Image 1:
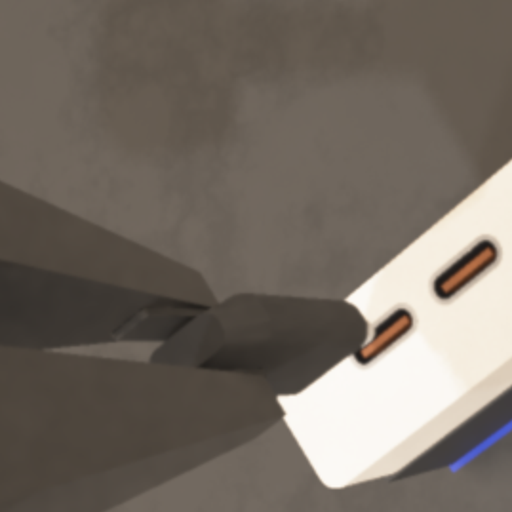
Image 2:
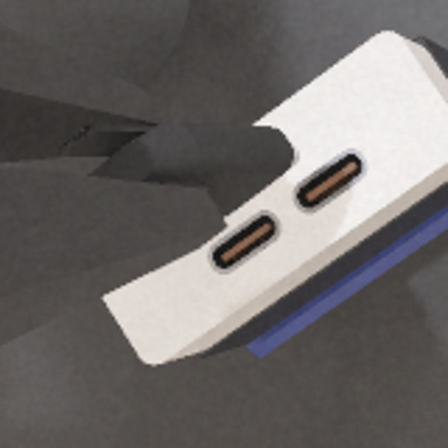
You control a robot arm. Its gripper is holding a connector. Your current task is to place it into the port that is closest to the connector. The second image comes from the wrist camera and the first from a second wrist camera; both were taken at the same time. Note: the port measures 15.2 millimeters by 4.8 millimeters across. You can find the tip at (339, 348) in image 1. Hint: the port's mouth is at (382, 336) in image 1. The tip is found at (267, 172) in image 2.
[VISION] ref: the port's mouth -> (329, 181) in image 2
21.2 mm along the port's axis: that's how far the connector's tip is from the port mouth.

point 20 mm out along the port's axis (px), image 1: (322, 340)
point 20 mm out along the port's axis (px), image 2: (292, 180)
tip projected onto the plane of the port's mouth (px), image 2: (309, 174)
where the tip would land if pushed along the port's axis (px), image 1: (402, 344)

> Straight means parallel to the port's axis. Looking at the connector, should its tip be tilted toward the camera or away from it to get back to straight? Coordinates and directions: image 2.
away

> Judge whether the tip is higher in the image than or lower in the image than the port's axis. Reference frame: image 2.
higher

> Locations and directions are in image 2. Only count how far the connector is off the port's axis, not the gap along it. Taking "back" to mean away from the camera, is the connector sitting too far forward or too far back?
too far back

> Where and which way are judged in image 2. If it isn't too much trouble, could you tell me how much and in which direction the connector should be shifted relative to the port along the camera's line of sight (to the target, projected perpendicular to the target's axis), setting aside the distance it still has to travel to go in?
4.4 mm toward the camera

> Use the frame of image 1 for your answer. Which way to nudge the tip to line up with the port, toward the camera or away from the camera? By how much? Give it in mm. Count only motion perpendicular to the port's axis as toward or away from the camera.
4.3 mm away

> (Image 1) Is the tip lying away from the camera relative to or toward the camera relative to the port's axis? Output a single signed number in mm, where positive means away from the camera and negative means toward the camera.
-4.3
